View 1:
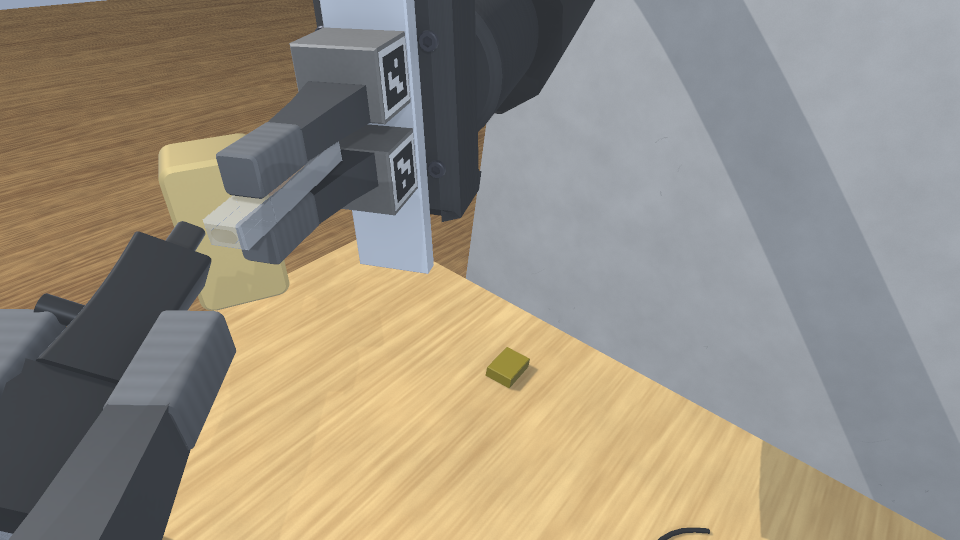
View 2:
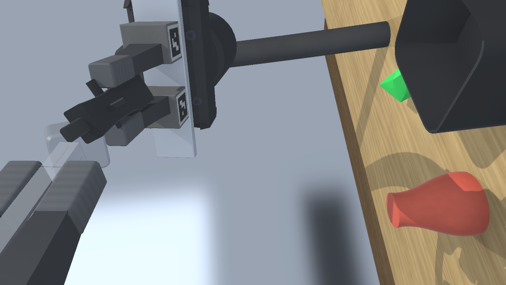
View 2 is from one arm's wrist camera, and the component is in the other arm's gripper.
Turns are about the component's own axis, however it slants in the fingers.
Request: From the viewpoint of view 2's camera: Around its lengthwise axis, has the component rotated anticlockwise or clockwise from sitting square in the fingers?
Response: anticlockwise
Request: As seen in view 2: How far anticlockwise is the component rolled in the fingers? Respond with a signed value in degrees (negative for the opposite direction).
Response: 26
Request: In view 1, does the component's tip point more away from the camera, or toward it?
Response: away
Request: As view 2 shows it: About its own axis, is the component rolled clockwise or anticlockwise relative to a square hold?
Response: anticlockwise
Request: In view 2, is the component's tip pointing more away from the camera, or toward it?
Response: toward
